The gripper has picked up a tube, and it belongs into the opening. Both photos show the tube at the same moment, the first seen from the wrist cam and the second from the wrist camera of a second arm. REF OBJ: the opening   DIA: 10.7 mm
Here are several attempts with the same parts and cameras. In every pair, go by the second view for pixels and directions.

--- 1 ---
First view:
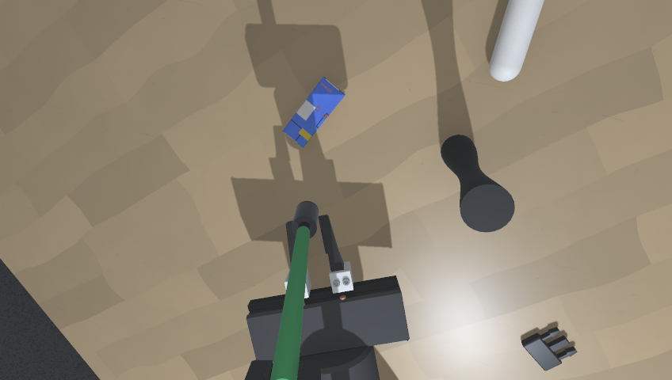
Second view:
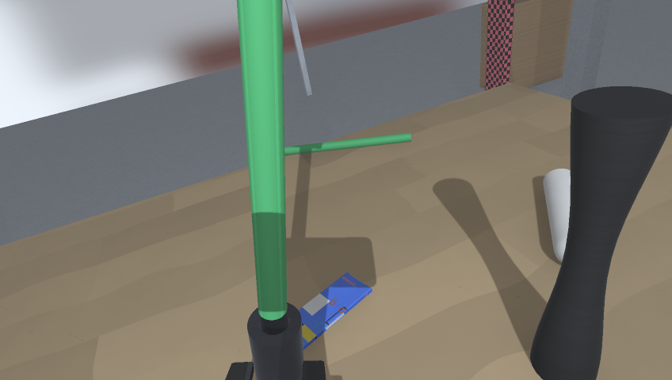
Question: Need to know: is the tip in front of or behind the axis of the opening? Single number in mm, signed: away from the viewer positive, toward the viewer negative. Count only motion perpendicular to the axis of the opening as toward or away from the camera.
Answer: -0.2
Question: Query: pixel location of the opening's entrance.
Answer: (274,322)

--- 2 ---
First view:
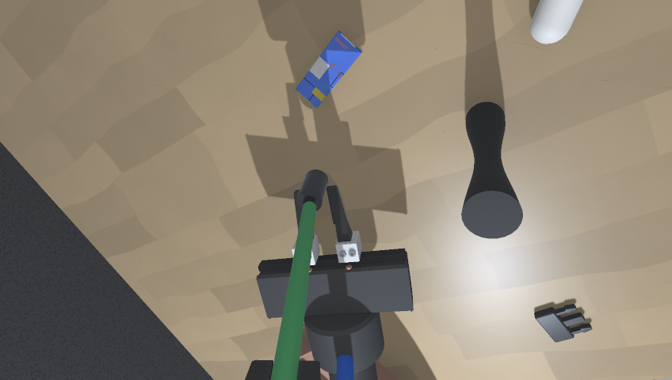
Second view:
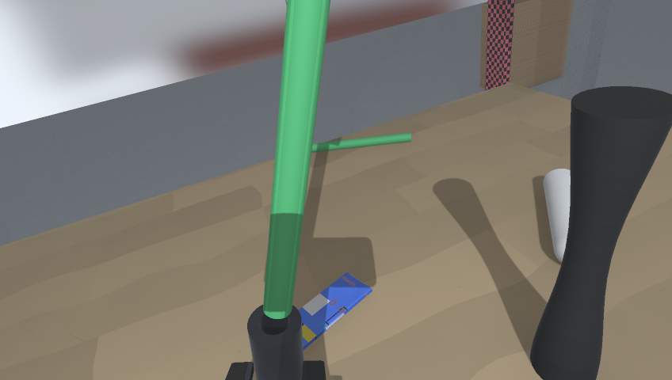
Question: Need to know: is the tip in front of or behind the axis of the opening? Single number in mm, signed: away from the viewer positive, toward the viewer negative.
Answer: -0.7
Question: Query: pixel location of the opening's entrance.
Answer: (274,322)

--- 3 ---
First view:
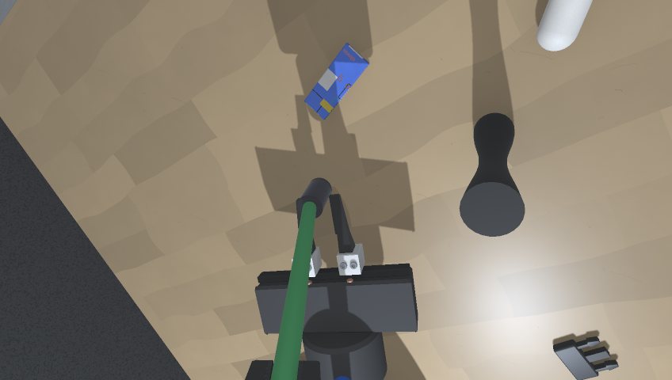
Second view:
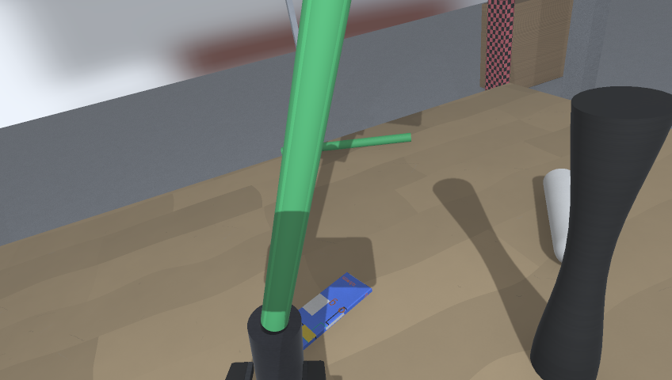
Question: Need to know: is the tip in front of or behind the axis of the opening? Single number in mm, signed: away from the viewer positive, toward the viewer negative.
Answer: 0.3
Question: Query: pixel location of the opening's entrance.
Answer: (274,322)
